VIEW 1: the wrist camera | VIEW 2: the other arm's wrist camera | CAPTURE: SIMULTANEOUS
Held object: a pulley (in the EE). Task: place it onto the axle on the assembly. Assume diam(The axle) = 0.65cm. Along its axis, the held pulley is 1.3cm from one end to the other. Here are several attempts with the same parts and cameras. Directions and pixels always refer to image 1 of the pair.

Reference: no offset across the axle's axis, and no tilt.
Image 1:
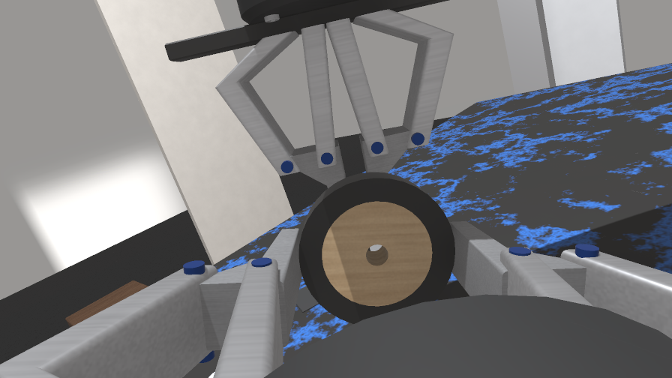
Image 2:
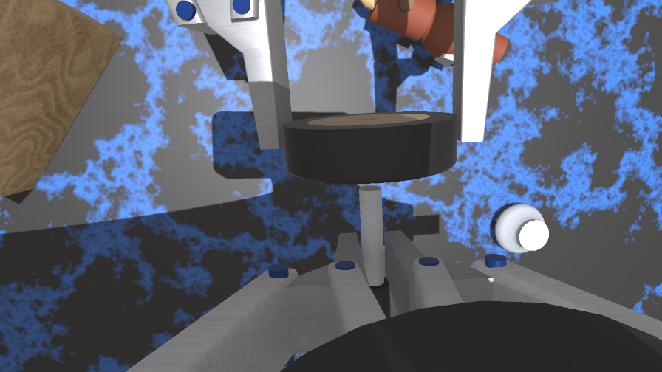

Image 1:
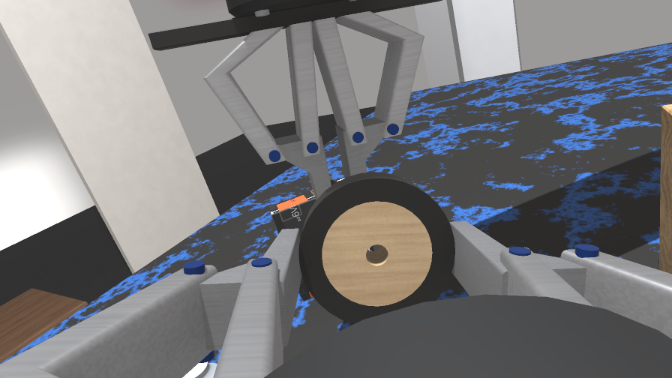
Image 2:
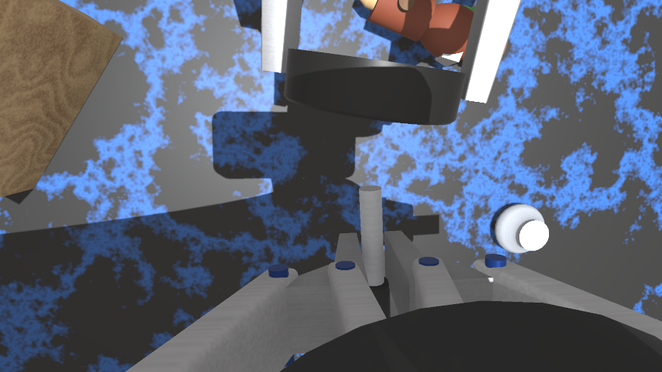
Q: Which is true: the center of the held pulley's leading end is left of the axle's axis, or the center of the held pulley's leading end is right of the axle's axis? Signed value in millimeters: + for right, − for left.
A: -0.1
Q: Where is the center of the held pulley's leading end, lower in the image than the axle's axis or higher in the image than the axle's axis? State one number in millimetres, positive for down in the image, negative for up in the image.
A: 2.0
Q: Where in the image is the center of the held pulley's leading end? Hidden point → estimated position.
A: [372, 241]
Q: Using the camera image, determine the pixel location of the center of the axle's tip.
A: [355, 216]
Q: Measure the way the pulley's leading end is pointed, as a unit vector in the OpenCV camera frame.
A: [-0.01, -0.19, 0.98]

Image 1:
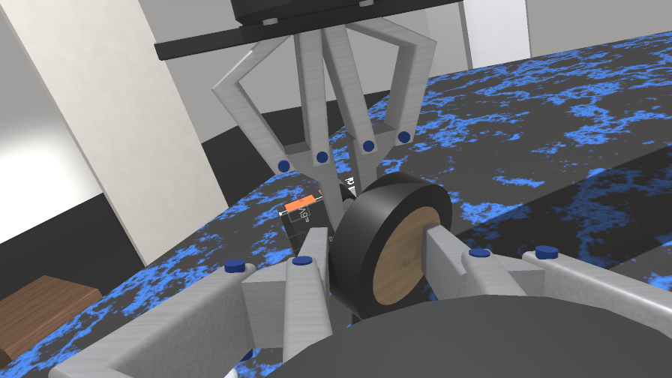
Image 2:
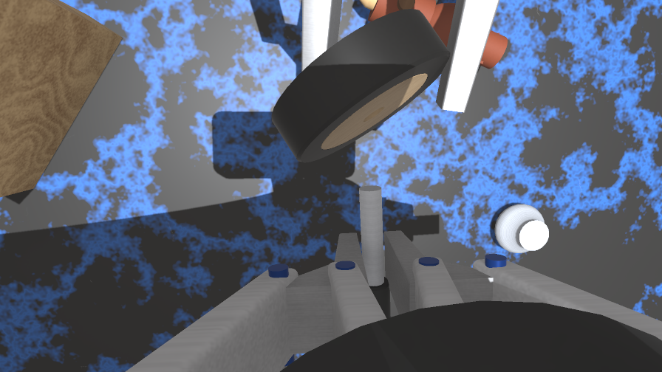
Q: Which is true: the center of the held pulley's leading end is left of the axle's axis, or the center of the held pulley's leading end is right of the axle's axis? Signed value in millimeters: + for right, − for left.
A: -2.1
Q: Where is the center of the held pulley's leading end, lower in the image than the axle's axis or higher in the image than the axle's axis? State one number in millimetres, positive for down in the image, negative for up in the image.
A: -3.9
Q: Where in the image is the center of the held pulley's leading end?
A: [378, 238]
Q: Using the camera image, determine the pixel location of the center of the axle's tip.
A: [366, 227]
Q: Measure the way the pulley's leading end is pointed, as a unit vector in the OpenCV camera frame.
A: [-0.69, -0.35, 0.63]

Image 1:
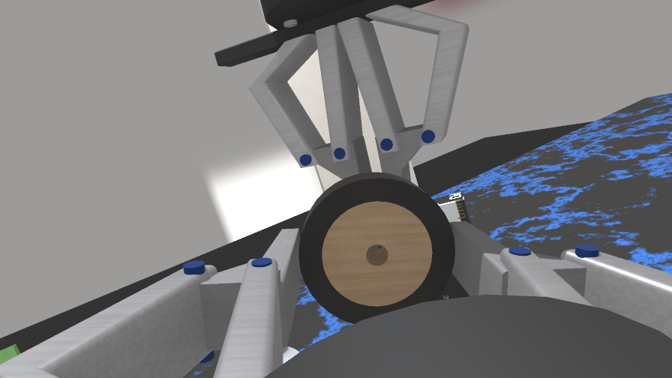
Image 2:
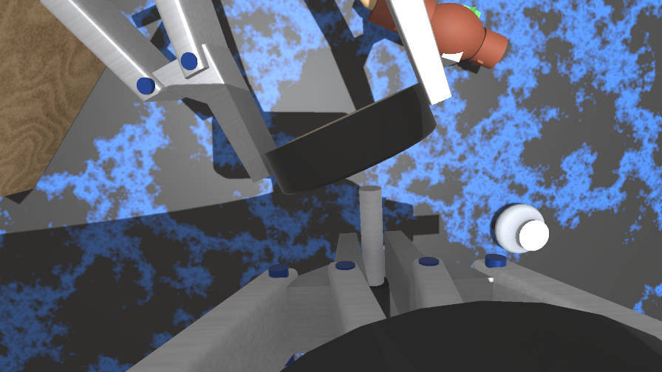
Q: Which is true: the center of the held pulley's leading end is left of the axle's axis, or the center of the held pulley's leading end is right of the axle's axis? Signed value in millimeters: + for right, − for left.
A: 3.3
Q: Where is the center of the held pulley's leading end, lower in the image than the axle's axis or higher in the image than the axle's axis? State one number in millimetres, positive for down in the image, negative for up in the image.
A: 1.1
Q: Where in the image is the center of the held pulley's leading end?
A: [372, 241]
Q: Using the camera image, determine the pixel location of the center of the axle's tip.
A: [370, 230]
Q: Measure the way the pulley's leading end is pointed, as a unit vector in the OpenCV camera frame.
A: [-0.01, -0.19, 0.98]
